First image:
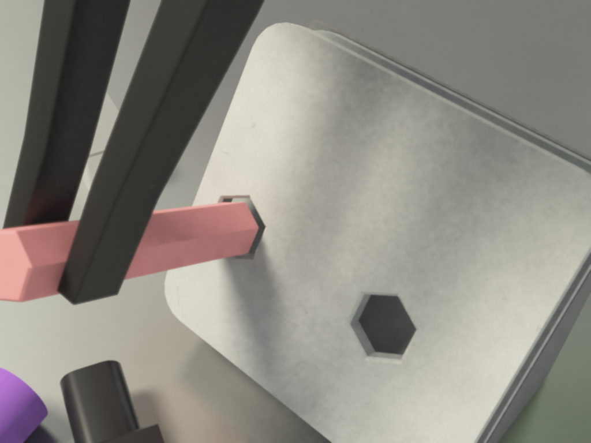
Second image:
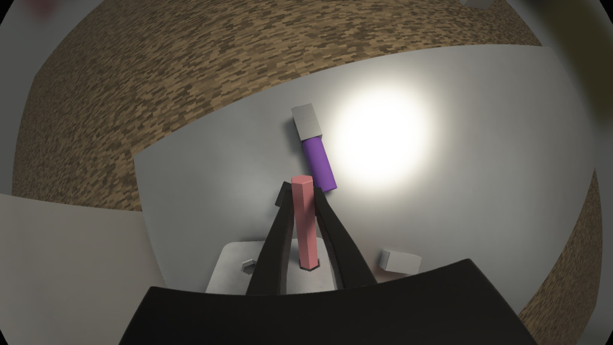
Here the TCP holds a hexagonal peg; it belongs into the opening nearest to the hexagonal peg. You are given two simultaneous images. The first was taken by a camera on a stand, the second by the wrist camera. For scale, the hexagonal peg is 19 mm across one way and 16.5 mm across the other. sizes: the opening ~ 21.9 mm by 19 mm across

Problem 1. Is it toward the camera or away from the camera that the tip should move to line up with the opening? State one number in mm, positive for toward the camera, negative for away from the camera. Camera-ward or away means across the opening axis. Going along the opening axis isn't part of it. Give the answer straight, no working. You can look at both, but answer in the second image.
0

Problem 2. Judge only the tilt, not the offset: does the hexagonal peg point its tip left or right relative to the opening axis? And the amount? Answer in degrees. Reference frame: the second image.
0°
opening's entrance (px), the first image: (236, 227)
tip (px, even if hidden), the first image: (236, 227)
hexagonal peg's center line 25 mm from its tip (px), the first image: (185, 235)
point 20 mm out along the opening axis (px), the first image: (197, 234)
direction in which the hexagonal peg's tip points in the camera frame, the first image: [0.54, -0.10, 0.83]
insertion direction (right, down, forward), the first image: [0.54, -0.10, 0.84]
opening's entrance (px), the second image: (309, 263)
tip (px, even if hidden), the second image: (309, 263)
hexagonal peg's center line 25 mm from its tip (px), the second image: (307, 243)
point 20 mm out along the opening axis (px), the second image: (307, 247)
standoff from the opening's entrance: 0 mm
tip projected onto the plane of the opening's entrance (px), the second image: (309, 263)
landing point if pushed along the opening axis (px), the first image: (236, 227)

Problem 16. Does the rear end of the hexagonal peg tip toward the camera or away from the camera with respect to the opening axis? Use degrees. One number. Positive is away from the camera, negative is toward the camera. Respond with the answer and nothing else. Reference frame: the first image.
0
